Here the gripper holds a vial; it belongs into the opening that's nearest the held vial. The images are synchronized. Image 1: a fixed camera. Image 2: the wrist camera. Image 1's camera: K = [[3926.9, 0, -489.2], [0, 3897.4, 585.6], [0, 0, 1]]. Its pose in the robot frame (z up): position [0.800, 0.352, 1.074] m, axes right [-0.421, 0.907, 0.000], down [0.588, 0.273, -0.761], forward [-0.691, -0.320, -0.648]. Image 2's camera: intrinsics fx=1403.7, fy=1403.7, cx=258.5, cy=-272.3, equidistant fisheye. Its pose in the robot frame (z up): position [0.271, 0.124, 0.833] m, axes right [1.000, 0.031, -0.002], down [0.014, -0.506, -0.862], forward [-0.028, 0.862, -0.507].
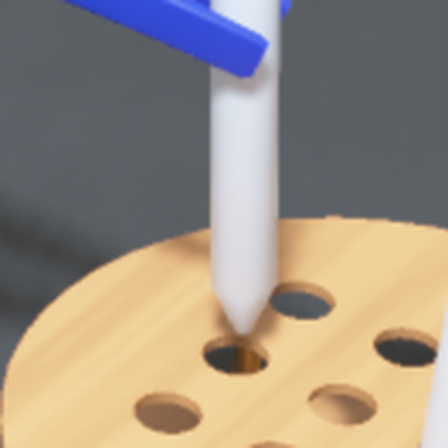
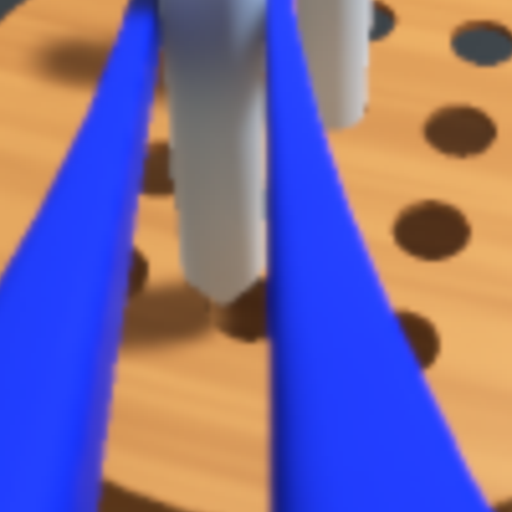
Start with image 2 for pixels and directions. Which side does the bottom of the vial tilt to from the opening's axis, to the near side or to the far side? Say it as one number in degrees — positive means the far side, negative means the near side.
7
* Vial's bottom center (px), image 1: (243, 329)
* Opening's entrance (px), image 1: (236, 355)
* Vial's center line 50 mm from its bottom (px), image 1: (244, 76)
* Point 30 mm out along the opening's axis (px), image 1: (257, 211)
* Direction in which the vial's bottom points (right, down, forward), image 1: [0.11, 0.79, 0.61]
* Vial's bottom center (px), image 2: (223, 296)
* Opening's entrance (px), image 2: (249, 308)
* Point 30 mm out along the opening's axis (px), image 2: (248, 166)
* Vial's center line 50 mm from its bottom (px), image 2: (214, 69)
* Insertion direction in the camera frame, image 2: [0.00, 0.86, 0.51]
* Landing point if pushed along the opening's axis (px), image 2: (223, 308)
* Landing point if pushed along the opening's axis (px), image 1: (241, 344)
